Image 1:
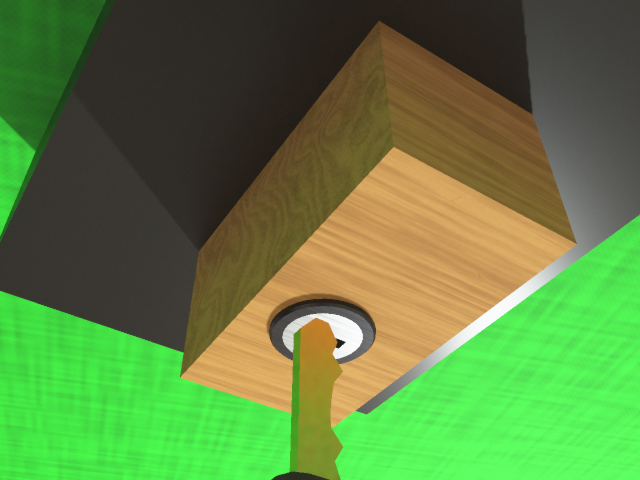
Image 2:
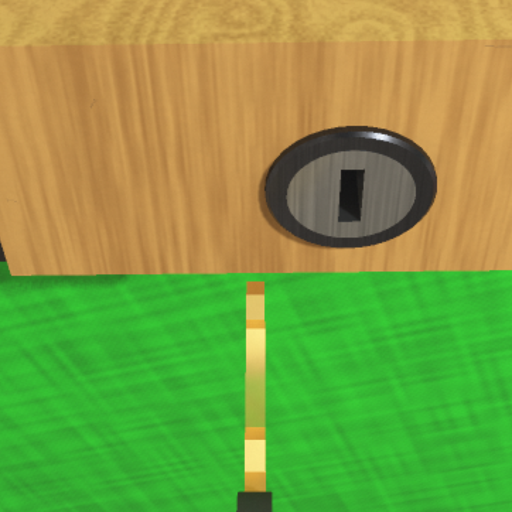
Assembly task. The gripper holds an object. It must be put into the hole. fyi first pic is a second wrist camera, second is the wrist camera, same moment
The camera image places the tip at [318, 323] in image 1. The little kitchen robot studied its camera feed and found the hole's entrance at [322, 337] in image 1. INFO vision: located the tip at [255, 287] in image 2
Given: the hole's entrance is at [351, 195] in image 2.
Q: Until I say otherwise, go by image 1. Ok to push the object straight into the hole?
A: Not yet. Shift the object 0.6 mm right and 12.6 mm to the far side. Then guide it straight in.
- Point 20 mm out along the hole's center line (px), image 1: [323, 446]
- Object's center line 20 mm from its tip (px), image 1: [318, 445]
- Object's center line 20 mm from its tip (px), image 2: [255, 460]
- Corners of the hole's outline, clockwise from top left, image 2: [341, 169], [364, 169], [360, 221], [338, 221]
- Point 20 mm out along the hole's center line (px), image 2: [364, 357]
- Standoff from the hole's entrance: 6.3 mm
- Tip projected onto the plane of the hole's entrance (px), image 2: [255, 242]
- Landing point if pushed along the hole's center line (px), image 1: [318, 290]
